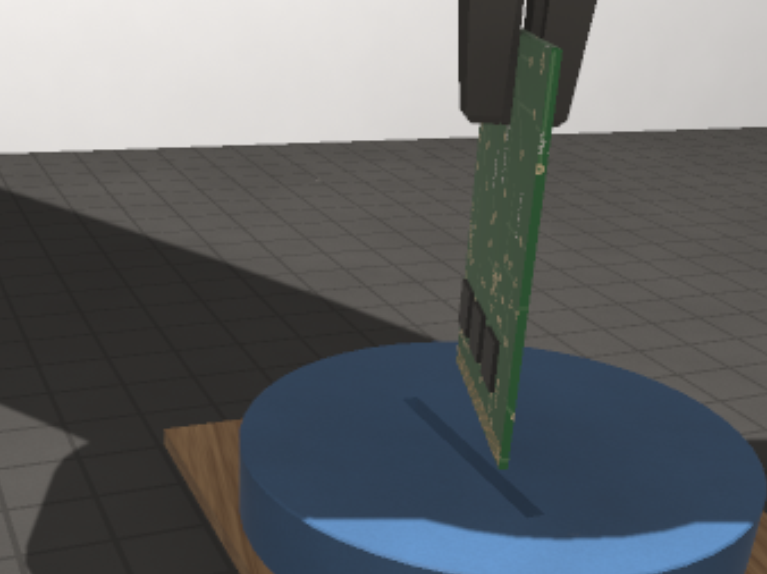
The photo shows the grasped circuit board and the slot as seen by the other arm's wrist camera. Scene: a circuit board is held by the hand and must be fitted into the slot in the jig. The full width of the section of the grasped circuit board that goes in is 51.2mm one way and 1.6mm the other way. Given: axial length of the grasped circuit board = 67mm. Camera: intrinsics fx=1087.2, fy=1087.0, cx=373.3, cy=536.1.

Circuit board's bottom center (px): [479, 410]
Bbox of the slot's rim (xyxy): [401, 397, 544, 517]
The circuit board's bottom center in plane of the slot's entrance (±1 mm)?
No
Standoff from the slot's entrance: 10.1 mm
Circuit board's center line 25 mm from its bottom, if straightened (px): [493, 284]
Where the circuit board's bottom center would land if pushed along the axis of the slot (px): [473, 457]
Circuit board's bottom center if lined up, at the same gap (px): [471, 405]
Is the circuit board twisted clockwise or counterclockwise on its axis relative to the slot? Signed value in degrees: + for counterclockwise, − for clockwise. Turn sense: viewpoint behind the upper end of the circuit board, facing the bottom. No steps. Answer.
-19
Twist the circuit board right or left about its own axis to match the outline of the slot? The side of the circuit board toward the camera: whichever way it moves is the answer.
Right
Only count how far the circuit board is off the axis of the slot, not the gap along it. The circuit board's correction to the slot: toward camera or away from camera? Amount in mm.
Away from camera, 2.1 mm.
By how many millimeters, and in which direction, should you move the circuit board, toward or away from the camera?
2.1 mm away from the camera
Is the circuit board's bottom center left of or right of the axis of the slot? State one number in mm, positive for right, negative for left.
1.5
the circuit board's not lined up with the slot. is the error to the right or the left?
to the right
